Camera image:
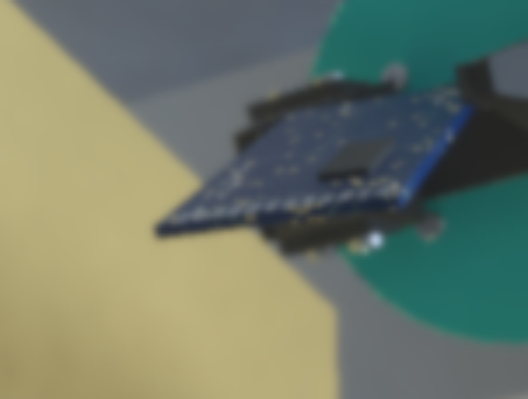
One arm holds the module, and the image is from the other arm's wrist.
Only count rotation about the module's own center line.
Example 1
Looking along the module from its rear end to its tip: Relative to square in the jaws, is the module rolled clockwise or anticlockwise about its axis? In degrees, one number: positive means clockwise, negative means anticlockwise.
-8
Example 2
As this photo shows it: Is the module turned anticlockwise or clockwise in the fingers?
Clockwise
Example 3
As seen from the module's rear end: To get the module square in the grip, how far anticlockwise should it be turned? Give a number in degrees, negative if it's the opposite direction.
-8
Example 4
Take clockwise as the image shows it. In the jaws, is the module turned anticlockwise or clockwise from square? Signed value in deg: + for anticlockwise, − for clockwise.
-8
